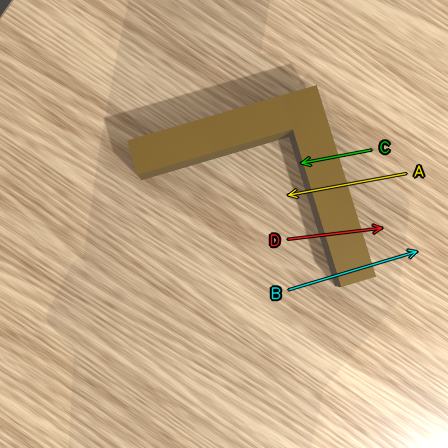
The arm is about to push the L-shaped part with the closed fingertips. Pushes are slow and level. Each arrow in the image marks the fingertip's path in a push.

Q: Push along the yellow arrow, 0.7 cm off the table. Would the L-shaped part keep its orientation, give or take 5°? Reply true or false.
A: false
